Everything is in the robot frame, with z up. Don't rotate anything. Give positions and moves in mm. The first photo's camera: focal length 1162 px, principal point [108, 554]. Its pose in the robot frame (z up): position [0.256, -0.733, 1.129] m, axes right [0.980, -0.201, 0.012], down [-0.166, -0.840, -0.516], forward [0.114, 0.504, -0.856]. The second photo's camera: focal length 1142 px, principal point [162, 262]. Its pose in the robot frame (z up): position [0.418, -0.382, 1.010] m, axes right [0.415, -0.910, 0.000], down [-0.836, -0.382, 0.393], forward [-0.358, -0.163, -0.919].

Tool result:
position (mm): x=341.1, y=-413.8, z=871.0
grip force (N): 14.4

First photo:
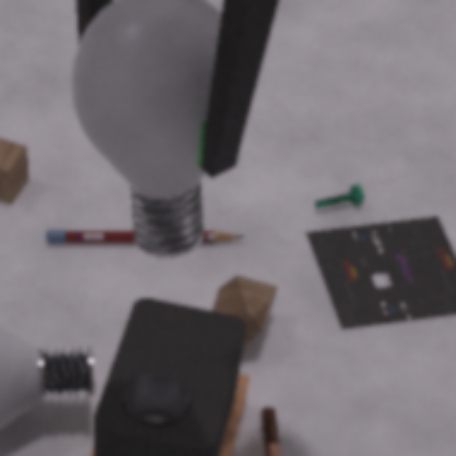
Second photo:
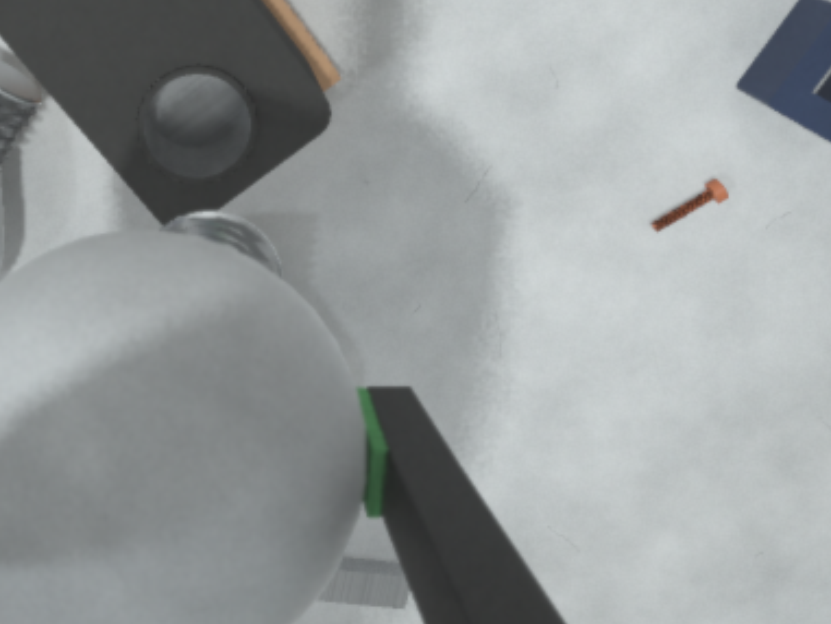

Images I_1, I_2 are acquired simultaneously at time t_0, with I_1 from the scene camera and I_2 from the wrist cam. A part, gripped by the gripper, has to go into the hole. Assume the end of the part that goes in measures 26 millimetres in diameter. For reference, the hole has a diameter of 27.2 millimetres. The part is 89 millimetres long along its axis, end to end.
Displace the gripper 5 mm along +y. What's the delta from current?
x=0.0, y=5.0, z=0.0

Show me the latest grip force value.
14.4 N
